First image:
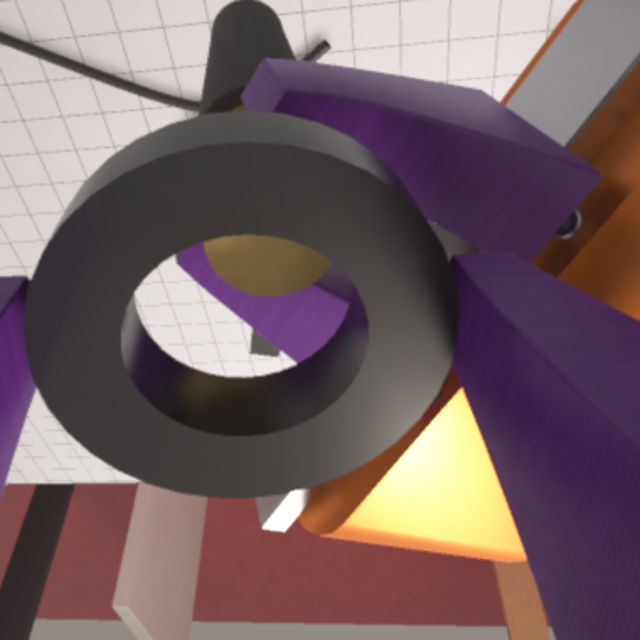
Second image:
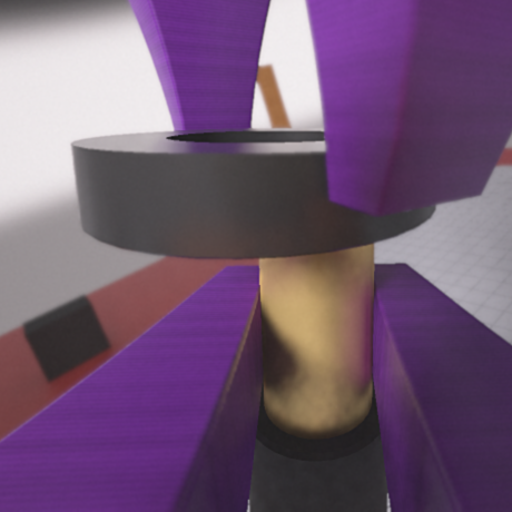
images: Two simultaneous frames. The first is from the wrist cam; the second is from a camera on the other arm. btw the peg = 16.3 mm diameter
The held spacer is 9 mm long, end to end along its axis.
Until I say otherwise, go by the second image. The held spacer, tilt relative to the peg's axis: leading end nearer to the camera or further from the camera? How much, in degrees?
0°
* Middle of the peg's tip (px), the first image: (272, 238)
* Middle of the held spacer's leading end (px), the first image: (244, 290)
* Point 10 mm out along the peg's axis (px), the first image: (278, 289)
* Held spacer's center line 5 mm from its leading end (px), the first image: (245, 318)
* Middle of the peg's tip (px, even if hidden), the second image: (316, 216)
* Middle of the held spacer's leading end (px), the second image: (270, 200)
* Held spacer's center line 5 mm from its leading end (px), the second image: (269, 164)
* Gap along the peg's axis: 2.3 mm
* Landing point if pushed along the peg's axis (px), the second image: (270, 216)
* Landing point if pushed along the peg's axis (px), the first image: (244, 279)
